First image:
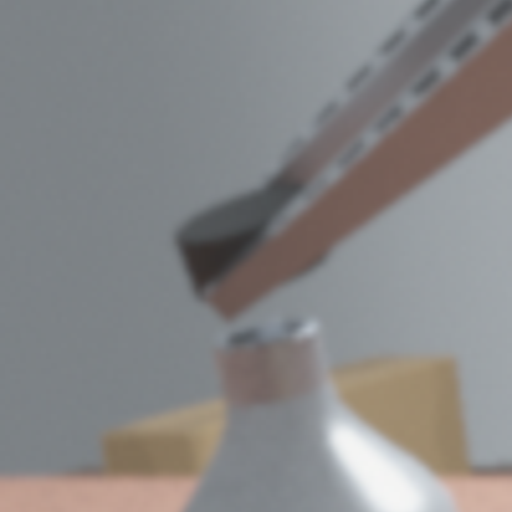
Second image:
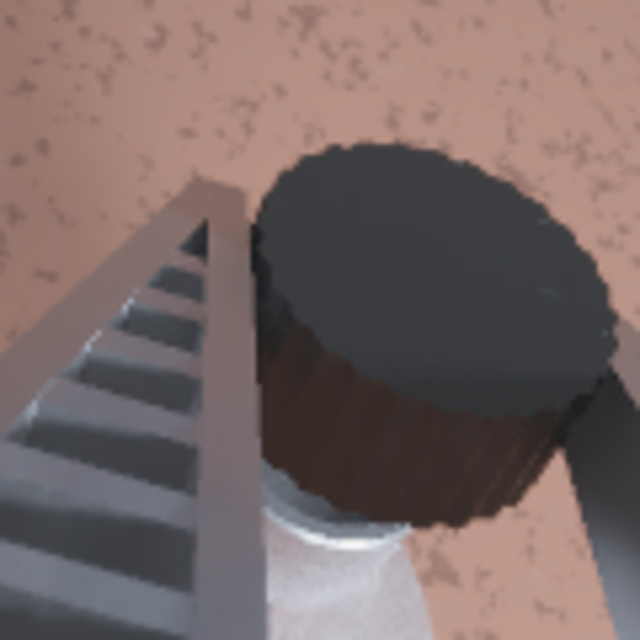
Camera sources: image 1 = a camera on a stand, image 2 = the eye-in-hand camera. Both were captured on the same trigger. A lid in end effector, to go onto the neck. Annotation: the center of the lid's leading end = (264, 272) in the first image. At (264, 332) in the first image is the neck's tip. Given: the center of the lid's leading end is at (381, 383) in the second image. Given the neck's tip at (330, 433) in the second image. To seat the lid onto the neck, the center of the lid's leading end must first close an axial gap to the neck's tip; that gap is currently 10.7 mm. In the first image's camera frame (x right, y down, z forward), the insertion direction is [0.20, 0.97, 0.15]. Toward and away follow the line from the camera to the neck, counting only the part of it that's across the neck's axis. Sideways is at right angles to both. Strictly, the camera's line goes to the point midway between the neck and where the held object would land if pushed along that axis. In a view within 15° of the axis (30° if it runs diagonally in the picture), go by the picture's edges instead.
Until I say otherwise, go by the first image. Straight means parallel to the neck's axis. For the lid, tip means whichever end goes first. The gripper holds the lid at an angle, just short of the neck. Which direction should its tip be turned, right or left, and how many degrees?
Left, 8 degrees
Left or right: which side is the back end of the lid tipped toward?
Left
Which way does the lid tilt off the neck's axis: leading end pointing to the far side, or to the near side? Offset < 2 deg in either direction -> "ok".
far side
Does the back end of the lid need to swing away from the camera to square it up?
Yes
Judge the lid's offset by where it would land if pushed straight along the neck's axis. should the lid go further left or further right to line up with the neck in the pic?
further left
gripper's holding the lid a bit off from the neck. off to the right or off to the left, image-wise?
to the right
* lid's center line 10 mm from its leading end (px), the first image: (245, 221)
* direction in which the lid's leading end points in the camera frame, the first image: [0.33, 0.91, 0.24]
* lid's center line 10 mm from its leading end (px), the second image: (431, 288)
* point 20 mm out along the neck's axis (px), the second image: (442, 290)
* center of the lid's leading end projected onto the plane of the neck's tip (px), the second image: (324, 455)
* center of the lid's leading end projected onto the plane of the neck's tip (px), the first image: (276, 330)
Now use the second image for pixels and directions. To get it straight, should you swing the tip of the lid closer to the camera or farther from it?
farther
